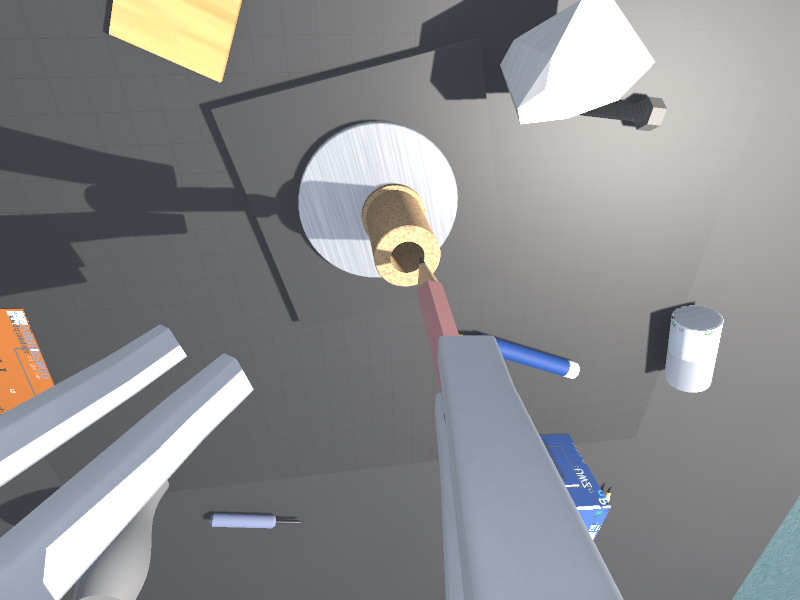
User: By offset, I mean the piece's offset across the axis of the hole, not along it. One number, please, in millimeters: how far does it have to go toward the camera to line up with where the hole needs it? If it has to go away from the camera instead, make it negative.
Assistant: +2 mm
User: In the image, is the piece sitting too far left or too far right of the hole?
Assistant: Right
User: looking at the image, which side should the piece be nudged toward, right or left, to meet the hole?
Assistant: left
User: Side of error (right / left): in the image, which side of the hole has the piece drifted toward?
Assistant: Right
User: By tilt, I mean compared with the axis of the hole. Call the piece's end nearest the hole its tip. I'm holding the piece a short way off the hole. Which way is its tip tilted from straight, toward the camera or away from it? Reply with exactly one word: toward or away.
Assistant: toward
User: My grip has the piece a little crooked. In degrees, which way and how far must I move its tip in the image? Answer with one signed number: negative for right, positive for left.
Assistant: 3°
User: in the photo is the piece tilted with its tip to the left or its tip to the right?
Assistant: right
